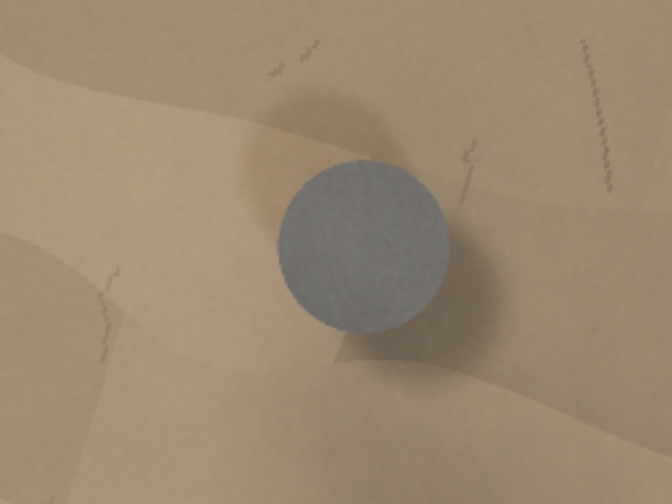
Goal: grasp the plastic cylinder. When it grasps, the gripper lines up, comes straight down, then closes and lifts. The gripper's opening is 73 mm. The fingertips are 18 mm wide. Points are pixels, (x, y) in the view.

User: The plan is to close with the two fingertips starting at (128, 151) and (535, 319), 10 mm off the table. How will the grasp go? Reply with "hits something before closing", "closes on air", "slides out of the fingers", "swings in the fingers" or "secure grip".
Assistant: secure grip
